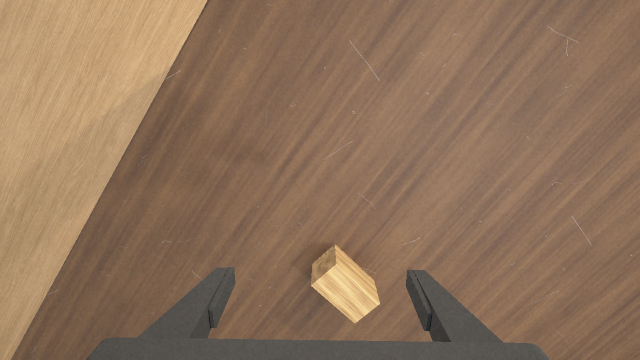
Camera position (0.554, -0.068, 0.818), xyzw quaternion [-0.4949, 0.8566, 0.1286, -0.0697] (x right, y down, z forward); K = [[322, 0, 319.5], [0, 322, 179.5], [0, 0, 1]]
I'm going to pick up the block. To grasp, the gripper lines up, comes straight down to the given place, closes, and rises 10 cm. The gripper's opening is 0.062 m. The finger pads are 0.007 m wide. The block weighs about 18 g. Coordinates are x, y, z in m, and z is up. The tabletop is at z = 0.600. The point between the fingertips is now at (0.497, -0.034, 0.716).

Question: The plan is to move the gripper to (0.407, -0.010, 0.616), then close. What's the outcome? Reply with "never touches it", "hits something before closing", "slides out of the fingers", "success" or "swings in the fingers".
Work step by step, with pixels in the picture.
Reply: Open fingertips: (311, 303) and (395, 304)
Their height above the table: 0.016 m
Way in: clear.
The fingers overlap it by 0.012 m from their tips.
They meet a corner or a slope.
That's too steep for friction to hold.
Answer: slides out of the fingers

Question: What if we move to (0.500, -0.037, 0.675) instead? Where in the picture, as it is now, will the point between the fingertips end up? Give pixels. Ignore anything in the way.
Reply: (321, 218)
